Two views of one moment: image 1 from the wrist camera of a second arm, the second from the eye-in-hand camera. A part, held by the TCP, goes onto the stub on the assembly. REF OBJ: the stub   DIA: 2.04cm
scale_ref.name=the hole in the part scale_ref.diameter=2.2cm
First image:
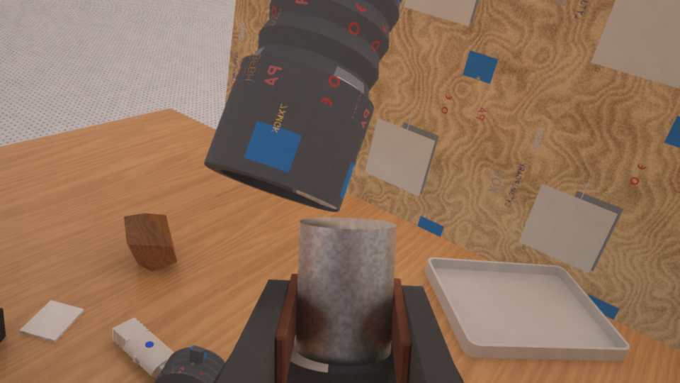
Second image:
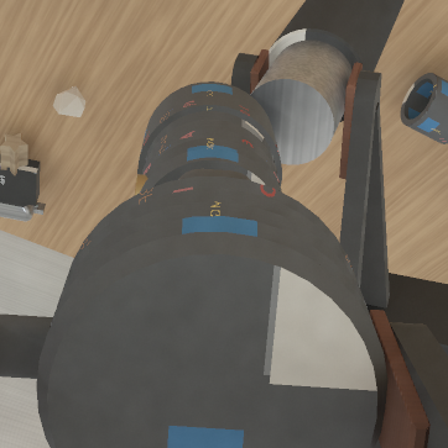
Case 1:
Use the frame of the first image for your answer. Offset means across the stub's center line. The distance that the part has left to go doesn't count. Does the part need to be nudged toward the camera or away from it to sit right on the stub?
Away from it
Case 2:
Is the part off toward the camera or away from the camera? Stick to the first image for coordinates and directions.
toward the camera
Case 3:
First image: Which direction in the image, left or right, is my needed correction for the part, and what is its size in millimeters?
Right, 16 mm
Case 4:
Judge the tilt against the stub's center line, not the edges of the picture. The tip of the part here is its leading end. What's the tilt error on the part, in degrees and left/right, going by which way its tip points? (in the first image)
17° left
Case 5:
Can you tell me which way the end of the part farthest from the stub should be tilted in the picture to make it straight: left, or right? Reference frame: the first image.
Left
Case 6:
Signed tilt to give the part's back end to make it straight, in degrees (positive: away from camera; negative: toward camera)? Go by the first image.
-9°
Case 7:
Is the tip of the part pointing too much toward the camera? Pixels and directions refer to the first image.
Yes
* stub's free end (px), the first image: (348, 223)
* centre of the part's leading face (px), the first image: (271, 189)
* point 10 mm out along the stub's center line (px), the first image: (350, 175)
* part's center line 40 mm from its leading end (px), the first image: (336, 9)
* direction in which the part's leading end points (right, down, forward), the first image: [-0.32, 0.94, -0.11]
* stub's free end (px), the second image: (287, 122)
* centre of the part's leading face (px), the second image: (209, 145)
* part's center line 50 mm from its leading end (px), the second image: (210, 224)
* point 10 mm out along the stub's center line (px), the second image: (277, 141)
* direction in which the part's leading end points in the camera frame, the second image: [0.01, -0.28, 0.96]
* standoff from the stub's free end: 7 mm
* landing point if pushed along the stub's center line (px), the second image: (218, 132)
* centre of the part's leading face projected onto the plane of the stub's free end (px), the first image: (270, 222)
